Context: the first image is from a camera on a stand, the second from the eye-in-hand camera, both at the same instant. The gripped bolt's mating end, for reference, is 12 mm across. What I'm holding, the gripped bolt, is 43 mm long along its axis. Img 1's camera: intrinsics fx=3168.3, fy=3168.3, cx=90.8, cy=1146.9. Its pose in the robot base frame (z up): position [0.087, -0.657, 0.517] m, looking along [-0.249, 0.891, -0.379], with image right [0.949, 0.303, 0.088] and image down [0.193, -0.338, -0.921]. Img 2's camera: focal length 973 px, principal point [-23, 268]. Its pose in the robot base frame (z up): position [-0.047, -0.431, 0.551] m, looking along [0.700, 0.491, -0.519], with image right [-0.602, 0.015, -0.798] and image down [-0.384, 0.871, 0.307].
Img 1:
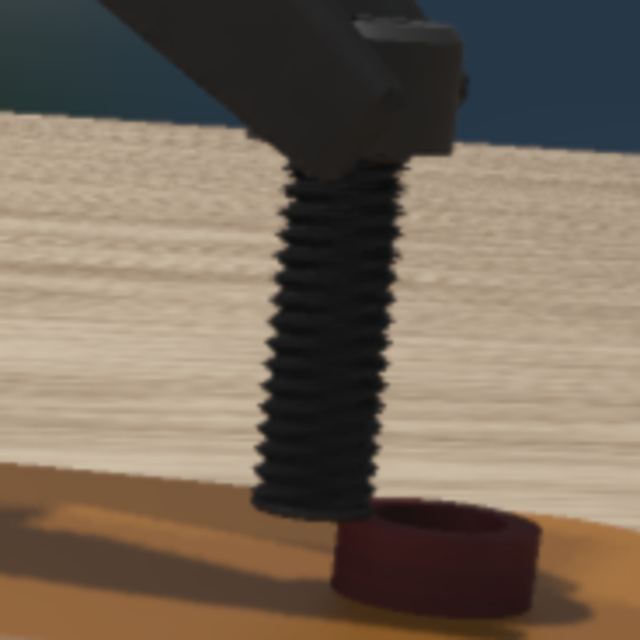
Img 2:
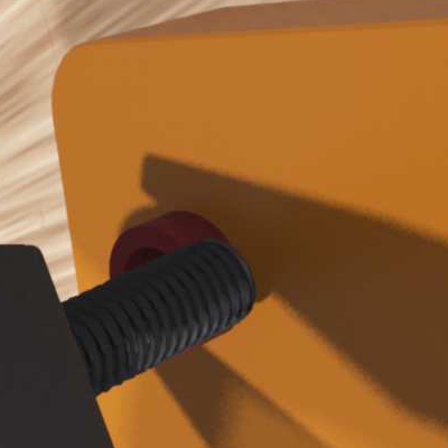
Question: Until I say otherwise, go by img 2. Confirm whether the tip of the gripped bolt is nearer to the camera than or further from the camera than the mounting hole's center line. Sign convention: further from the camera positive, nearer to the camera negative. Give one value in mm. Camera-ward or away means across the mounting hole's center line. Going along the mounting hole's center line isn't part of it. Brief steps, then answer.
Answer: Img 2: tip at [221, 279], mounting hole at [156, 290]
Img 1: tip at [311, 510], mounting hole at [440, 518]
Let g be the gap along the axis, d the offset away from img 2's camera, and s the offset downward in img 2
s ≈ 2.3 mm
In img 2 it looks -8.0 mm out along the axis: 0.76 g + 0.65 d - 0.01 s = -8.0
In img 1 it looks -12.0 mm across the axis (right is positive): 0.85 d - 0.53 s = -12.0
Solving: g = 0.4 mm, d = -12.7 mm
Answer: -12.7
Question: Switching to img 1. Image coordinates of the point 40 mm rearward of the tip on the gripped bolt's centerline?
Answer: [357, 57]
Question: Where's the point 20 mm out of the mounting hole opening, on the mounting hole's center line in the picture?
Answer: [468, 300]
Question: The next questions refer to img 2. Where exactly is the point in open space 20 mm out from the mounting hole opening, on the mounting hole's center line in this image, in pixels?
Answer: [48, 339]
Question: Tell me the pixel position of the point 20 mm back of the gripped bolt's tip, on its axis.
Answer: [109, 333]
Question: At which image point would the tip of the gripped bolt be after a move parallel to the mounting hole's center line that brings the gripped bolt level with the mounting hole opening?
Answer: [222, 279]
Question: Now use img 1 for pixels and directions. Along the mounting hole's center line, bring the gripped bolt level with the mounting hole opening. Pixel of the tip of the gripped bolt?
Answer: [311, 513]
